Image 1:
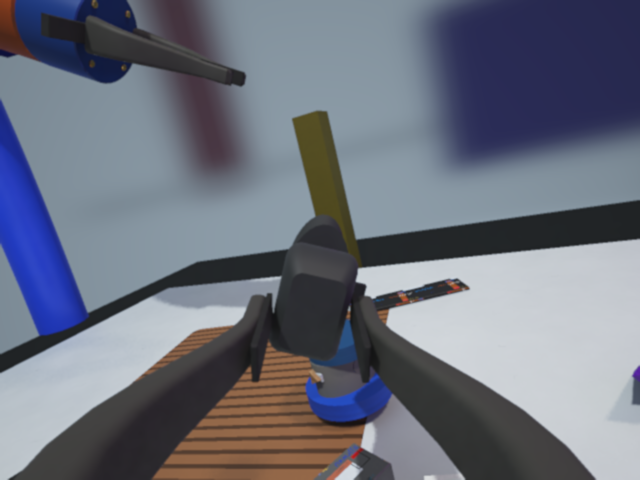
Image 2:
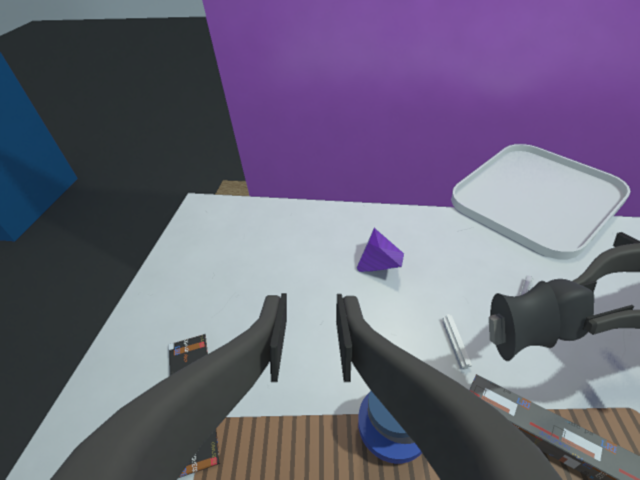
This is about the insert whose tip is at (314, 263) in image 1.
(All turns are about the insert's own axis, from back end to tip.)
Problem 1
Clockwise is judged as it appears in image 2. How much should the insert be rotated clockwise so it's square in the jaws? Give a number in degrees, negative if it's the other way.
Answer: +12
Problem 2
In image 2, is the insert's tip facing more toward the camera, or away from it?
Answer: toward
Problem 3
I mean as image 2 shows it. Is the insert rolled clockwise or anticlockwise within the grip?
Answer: anticlockwise
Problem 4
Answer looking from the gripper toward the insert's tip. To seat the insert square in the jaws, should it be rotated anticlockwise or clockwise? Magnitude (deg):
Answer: anticlockwise, 12 deg
